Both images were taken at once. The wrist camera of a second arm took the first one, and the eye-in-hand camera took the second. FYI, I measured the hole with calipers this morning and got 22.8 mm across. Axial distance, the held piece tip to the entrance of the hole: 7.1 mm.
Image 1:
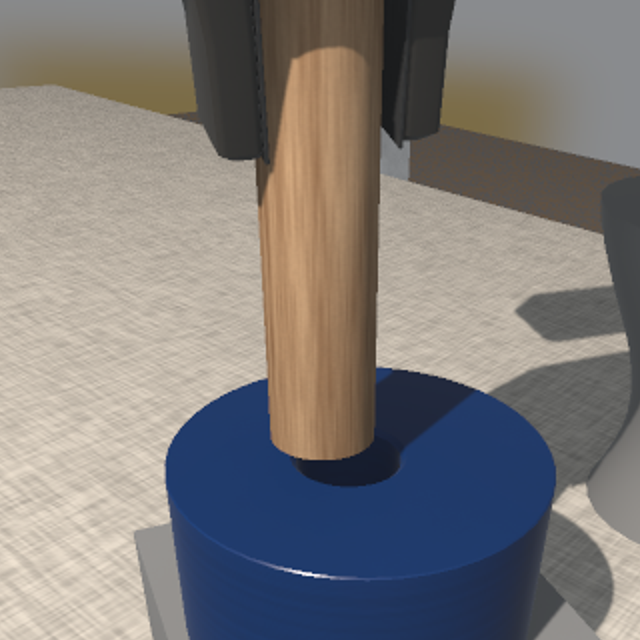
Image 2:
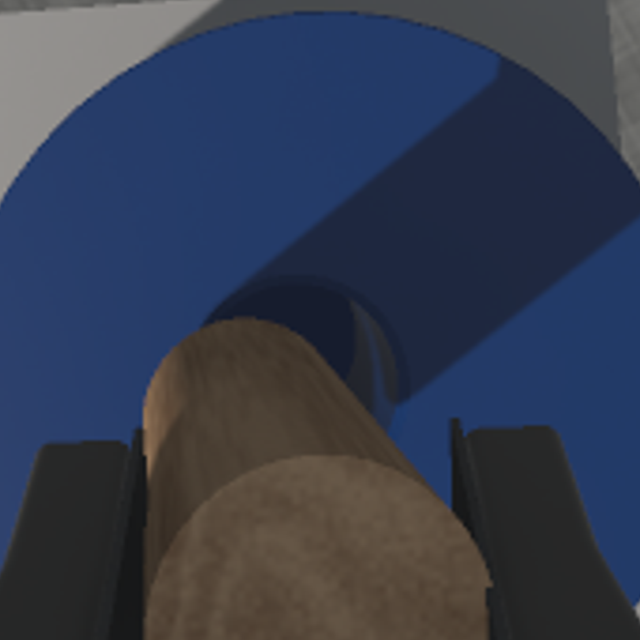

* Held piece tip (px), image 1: (322, 433)
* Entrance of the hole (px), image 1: (348, 453)
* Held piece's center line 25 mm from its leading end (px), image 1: (321, 318)
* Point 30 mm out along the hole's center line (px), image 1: (350, 323)
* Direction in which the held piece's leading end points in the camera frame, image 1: [-0.06, 0.84, 0.53]
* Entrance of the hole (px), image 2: (296, 389)
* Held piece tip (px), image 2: (243, 420)
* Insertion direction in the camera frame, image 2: [-0.07, 0.07, 1.00]
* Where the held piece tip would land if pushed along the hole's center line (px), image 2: (239, 407)
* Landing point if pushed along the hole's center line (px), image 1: (323, 462)

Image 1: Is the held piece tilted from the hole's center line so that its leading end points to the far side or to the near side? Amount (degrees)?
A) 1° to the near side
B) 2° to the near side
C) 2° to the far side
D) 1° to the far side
B

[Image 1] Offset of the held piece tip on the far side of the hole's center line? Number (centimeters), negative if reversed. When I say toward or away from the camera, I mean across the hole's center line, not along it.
-0.36

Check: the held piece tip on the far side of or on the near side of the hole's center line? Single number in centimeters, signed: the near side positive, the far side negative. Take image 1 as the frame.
0.36

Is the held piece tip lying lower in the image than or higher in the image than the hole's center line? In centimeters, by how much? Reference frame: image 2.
Lower, 0.19 cm

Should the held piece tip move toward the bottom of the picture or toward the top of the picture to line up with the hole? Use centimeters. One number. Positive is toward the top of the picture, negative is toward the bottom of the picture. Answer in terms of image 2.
0.19
